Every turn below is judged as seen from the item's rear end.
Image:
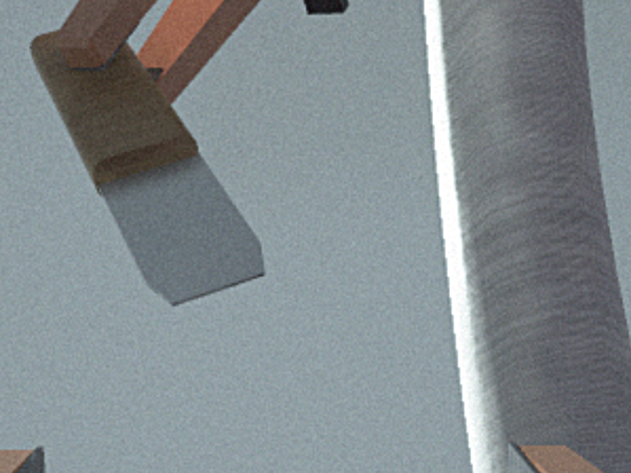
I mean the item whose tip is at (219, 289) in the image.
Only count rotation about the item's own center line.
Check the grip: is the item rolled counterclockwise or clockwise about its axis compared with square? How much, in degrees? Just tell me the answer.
Counterclockwise, 16°
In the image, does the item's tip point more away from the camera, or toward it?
Toward
